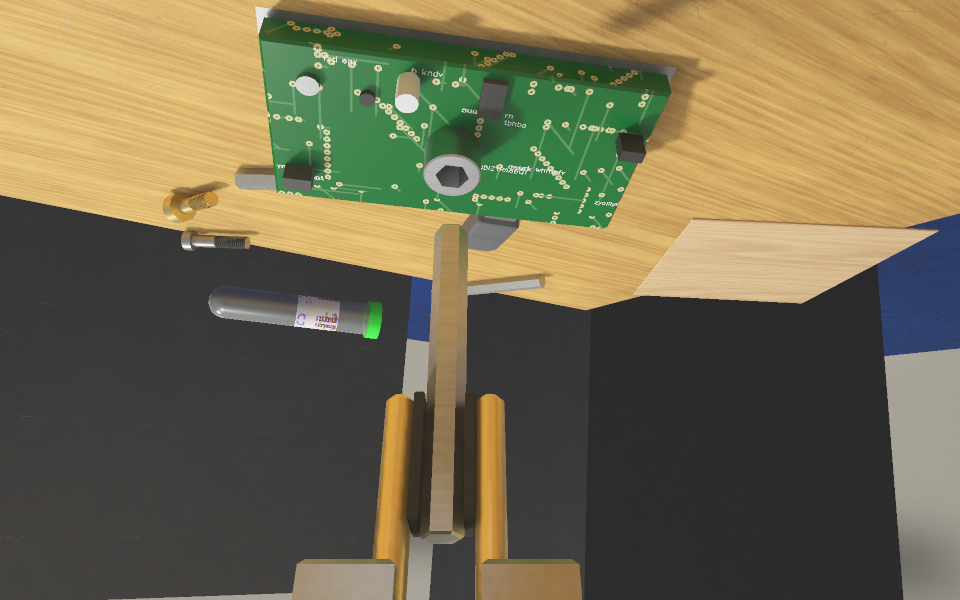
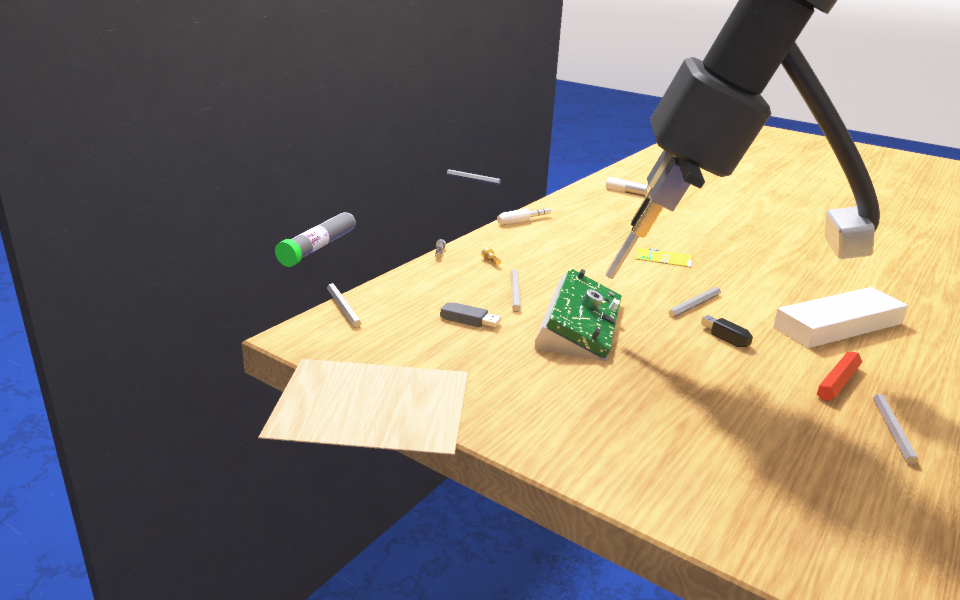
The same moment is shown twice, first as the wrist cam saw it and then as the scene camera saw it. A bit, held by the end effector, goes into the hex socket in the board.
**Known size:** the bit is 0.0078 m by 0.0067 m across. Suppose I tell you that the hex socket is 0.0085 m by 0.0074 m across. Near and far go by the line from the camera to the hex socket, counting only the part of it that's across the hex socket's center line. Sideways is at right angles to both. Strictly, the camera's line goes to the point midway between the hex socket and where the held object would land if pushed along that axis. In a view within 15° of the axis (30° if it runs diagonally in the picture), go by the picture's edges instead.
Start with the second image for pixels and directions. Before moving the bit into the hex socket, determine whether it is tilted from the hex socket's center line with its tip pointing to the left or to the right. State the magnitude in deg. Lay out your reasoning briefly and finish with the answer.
Tip at (608, 276)
30 mm back along its center line: (628, 245)
If it were straight, that would be at (628, 245)
The difference has a component of 0.0 px to the right
At about 1.33 px/mm, that's 0.0 / 1.33 = 0.0 mm
Its rear end leans asin(0.0 / 30) = 0° that way
=> 0°
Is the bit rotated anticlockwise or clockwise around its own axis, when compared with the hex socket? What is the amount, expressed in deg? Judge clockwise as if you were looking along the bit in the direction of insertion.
anticlockwise, 9°
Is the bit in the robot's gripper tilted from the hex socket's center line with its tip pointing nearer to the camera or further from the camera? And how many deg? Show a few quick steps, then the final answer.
Tip at (608, 276)
30 mm back along its center line: (628, 245)
If it were straight, that would be at (628, 245)
The difference has a component of 0.0 px nearer to the camera
At about 0.48 px/mm, that's 0.0 / 0.48 = 0.0 mm
Its rear end leans asin(0.0 / 30) = 0° that way
=> 0°
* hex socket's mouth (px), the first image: (452, 176)
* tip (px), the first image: (451, 232)
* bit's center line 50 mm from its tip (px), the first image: (445, 431)
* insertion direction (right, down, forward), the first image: [0.00, -0.82, 0.57]
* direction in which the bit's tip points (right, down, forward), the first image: [0.00, -0.82, 0.57]
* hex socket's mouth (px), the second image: (595, 294)
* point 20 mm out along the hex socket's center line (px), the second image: (607, 275)
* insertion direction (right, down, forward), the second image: [-0.40, 0.77, 0.49]
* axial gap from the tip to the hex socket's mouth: 19.6 mm
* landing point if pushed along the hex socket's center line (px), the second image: (596, 295)
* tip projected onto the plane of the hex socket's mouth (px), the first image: (453, 172)
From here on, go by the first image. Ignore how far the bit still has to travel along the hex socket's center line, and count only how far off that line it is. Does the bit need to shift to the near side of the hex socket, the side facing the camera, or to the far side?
far
